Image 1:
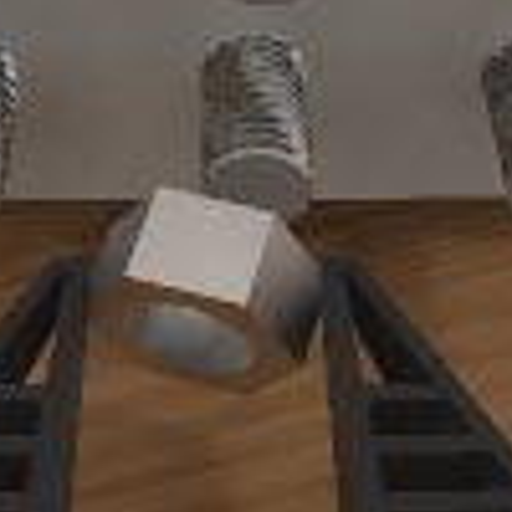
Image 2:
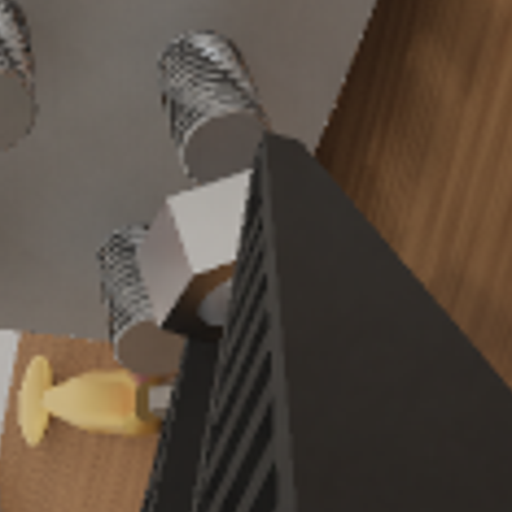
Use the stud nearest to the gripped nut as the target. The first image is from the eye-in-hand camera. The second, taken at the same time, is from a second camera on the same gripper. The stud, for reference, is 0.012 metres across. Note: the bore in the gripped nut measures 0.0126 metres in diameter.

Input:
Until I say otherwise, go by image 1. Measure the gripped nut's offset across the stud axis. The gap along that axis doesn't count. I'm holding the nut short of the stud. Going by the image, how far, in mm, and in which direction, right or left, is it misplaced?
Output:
4.0 mm, left

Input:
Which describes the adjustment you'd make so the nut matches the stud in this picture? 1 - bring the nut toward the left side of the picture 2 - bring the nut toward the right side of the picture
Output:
2

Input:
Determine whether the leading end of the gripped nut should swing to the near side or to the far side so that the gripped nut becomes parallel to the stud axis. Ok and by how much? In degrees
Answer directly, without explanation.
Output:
13° to the far side

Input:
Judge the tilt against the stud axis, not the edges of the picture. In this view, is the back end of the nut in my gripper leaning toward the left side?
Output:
Yes

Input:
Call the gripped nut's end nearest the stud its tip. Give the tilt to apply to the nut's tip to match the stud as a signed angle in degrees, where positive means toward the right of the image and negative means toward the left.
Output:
-17°
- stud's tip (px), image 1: [258, 193]
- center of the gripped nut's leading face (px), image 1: [219, 250]
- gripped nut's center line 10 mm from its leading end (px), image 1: [189, 338]
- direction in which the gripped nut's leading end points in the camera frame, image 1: [0.29, -0.79, 0.54]
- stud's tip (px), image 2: [228, 151]
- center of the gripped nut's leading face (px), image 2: [225, 222]
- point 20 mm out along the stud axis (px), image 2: [265, 255]
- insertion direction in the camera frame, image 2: [-0.20, -0.55, 0.81]
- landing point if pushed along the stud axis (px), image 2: [211, 177]
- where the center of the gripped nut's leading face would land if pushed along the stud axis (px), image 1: [218, 186]
